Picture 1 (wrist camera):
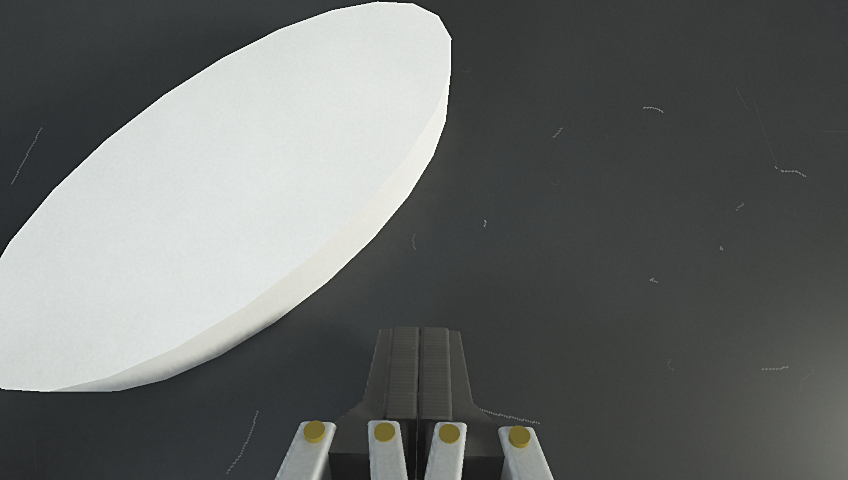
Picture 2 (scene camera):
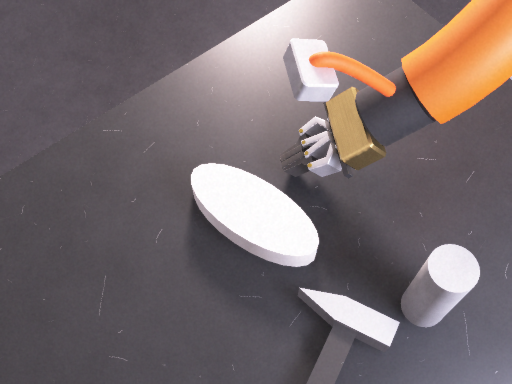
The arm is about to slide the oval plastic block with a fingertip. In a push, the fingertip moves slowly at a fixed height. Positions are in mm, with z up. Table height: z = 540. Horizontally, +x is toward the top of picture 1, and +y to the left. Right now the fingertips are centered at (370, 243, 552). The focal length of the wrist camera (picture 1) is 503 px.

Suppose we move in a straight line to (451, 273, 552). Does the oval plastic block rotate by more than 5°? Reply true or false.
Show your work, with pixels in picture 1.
The push goes from (418, 359) to (329, 107).
In picture 1, it goes mostly up.
The center of mass is at (249, 193). Projected to the push's height, it's at (252, 196).
The push's line passes right of the center of mass.
Pushing up, right of the center of mass, turns it counterclockwise.
Answer: true
